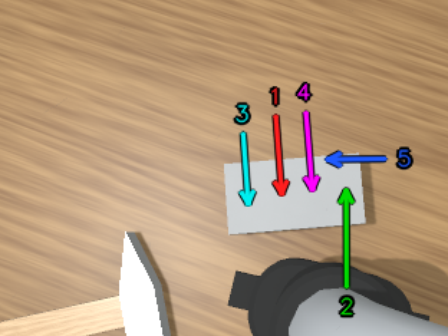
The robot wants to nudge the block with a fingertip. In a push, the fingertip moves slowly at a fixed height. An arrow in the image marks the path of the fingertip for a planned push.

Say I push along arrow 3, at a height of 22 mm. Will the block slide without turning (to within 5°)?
No
